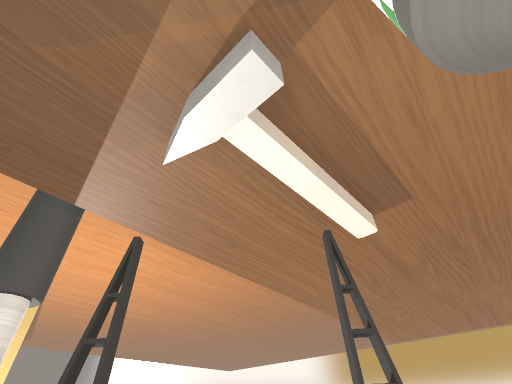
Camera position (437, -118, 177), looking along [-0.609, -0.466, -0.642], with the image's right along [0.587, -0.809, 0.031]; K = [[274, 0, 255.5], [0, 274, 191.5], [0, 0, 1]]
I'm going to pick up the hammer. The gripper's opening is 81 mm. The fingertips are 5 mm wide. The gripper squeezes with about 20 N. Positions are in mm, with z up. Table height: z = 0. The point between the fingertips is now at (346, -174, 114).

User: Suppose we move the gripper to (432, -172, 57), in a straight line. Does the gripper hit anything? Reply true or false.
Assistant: true
